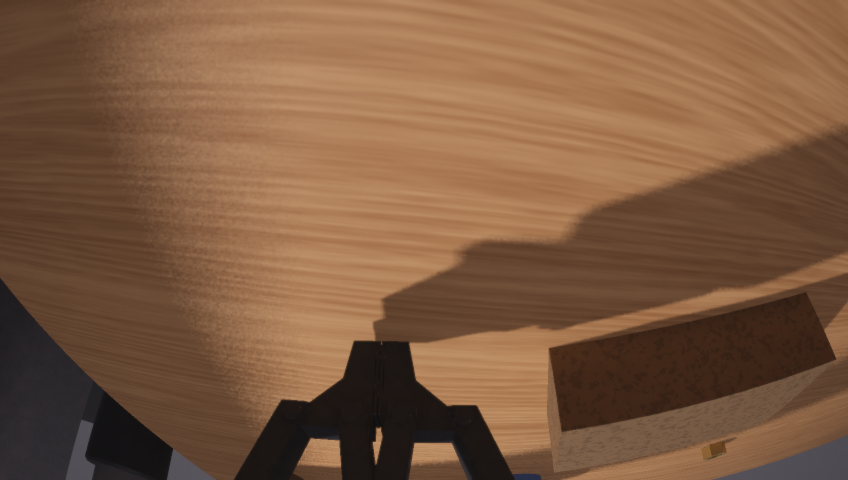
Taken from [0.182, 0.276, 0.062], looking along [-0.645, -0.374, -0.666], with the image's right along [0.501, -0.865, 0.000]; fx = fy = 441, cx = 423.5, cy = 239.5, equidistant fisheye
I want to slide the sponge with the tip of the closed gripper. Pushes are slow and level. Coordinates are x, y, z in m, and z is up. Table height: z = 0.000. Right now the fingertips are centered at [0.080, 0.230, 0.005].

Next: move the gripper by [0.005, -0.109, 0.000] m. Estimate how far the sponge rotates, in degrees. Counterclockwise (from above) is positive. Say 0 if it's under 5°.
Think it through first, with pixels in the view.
The push goes from [382, 351] to [632, 397].
In the view, it goes mostly right.
The center of mass is at [680, 395]. Projected to the push's height, it's at [674, 373].
The push's line passes below the center of mass.
Pushing right, below the center of mass, turns it counterclockwise.
Answer: 16
